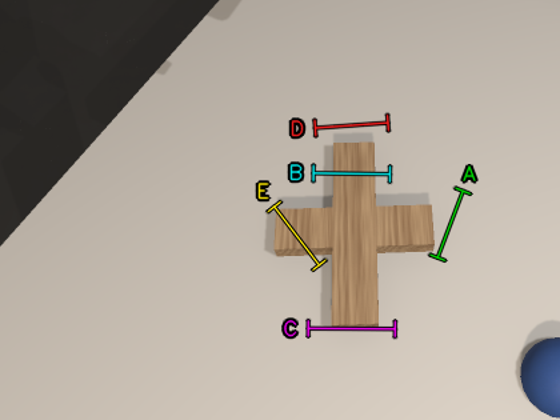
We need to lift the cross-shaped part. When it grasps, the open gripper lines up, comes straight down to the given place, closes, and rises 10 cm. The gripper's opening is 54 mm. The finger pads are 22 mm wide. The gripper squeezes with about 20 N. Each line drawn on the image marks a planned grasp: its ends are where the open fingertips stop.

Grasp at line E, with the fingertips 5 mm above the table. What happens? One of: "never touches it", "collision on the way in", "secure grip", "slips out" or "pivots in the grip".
collision on the way in
